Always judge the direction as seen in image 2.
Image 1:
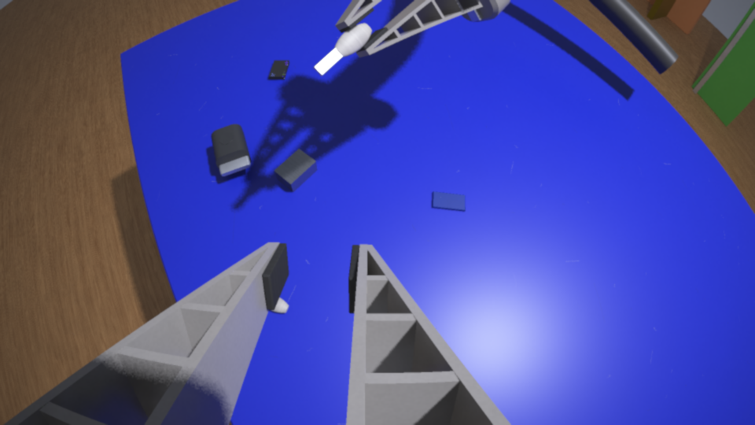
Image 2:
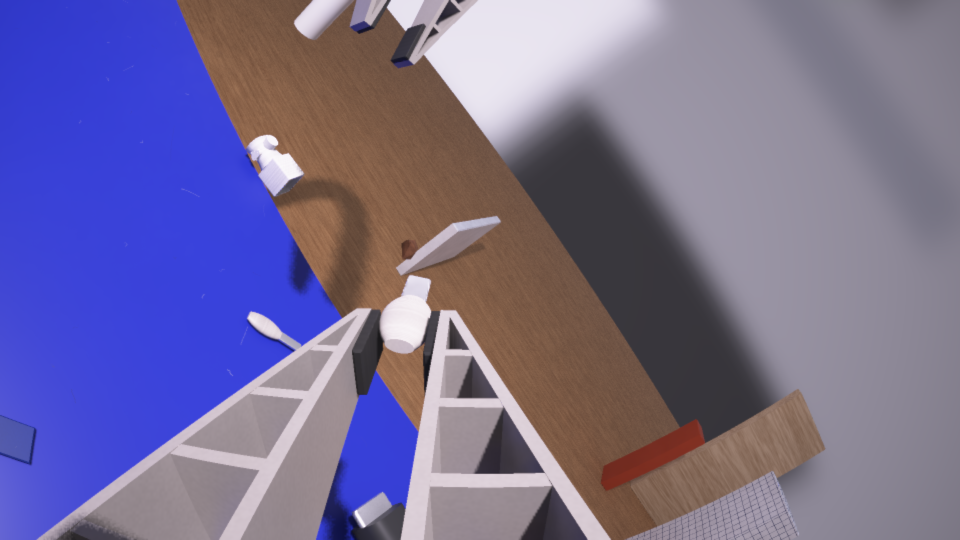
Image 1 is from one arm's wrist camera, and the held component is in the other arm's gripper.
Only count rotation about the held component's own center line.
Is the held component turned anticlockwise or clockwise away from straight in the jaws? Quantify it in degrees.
12 deg clockwise
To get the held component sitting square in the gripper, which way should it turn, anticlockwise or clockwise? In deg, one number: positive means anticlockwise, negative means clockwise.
12
